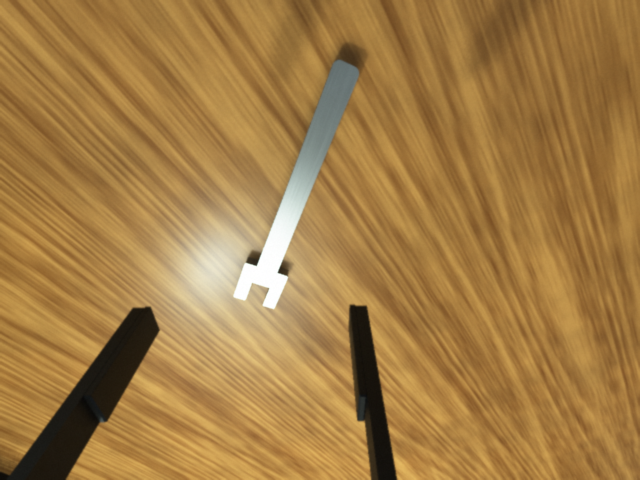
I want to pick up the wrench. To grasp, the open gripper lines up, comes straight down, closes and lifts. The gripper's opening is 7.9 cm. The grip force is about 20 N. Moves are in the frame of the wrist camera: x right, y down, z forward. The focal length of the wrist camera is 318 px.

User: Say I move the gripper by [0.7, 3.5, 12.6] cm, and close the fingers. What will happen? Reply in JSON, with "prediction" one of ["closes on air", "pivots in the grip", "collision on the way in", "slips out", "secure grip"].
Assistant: {"prediction": "closes on air"}
